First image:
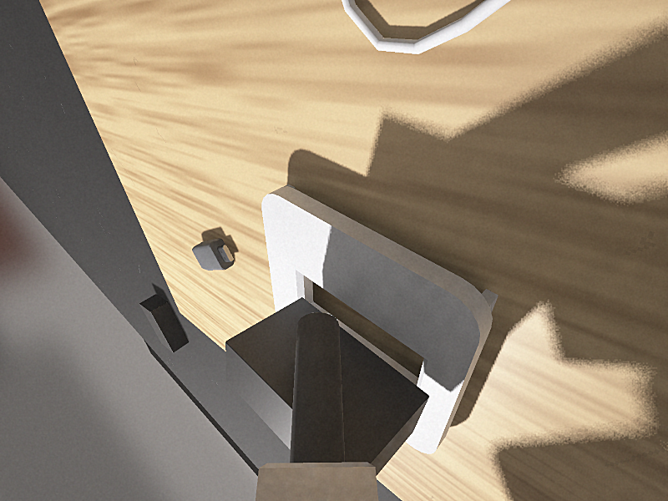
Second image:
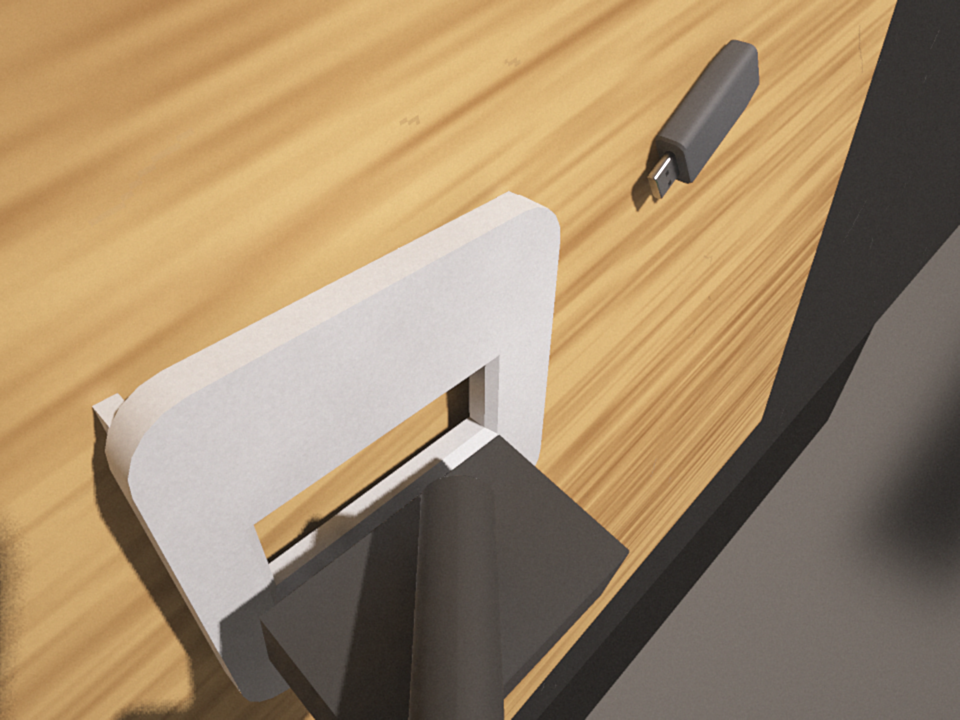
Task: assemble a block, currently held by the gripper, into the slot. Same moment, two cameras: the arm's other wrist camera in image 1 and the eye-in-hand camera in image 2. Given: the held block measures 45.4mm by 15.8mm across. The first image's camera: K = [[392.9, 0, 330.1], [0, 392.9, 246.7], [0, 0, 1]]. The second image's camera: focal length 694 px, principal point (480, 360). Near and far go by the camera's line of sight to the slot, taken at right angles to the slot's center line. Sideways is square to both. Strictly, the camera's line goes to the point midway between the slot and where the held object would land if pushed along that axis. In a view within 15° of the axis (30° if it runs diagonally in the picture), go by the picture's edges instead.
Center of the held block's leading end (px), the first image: (354, 359)
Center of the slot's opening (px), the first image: (352, 331)
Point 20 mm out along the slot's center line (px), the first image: (306, 373)
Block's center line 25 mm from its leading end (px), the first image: (289, 413)
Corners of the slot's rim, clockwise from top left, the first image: (299, 275), (420, 360), (412, 394), (301, 310)
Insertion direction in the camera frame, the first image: [0.68, -0.47, 0.56]
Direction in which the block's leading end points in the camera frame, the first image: [0.68, -0.33, 0.66]
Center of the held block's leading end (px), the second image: (390, 539)
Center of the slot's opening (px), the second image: (393, 473)
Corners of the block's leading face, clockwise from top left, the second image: (258, 616), (498, 433), (484, 484), (268, 658)
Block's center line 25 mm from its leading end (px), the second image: (505, 662)
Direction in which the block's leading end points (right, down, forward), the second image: [-0.70, -0.59, 0.39]
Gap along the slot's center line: 8.3 mm
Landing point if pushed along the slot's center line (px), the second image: (357, 507)
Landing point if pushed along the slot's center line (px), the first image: (372, 342)
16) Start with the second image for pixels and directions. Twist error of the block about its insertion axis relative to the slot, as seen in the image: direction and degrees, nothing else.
clockwise 1.8°
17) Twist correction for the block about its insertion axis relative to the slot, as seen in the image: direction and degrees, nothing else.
counterclockwise 1.8°
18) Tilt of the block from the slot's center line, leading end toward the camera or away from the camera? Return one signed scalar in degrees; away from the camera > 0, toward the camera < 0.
-9.1
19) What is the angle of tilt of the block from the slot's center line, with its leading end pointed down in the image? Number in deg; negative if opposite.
-3.5
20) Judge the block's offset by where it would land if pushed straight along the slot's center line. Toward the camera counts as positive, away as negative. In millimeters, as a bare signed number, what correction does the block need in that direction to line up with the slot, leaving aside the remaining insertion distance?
-1.2
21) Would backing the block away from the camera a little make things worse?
No
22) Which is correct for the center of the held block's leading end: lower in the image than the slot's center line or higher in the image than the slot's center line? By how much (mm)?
Lower, 7.9 mm
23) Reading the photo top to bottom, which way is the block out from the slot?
Toward the bottom
